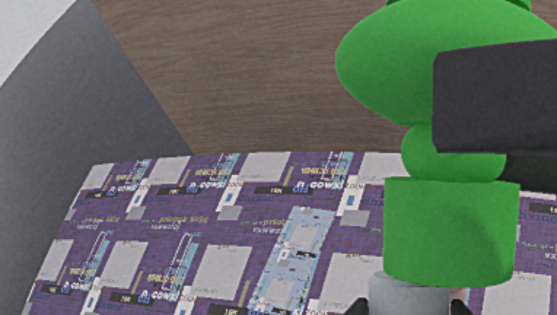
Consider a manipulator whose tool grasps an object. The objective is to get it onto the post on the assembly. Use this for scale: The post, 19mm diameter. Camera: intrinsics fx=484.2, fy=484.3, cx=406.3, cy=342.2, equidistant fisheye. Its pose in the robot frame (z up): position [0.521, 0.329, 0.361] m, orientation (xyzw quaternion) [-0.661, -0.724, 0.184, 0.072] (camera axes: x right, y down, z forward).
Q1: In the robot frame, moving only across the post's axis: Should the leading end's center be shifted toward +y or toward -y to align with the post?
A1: -y

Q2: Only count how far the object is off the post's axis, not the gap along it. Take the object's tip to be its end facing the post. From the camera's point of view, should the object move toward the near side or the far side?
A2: Toward the far side.

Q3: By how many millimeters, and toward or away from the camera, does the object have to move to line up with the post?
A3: 6.8 mm away from the camera.

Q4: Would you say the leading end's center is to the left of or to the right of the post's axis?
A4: Right

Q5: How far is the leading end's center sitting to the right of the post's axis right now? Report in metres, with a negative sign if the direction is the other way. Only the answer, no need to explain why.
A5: +0.0087

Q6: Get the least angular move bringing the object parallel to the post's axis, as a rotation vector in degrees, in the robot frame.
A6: [1, -4, 2]

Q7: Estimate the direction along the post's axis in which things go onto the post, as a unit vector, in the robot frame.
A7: [0.78, 0.00, -0.63]

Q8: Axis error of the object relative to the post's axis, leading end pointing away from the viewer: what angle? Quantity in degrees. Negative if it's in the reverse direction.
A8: +4

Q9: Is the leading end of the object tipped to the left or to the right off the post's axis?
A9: Left

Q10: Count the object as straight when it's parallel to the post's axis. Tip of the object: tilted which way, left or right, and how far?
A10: 2° to the left

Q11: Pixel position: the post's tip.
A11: (409, 273)

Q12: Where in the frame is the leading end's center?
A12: (447, 270)

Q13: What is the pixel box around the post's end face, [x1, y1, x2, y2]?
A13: [373, 268, 444, 280]

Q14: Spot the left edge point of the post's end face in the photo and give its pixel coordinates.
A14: (373, 273)

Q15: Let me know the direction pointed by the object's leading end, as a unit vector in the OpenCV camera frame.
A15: [-0.03, 0.93, 0.38]

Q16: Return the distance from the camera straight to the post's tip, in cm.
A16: 11.2 cm

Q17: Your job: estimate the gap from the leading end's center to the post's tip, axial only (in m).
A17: 0.0020 m

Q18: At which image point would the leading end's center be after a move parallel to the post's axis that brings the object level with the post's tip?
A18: (447, 279)

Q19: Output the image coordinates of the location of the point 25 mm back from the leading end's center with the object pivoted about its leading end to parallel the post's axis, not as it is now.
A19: (449, 154)

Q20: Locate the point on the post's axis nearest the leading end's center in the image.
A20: (409, 265)
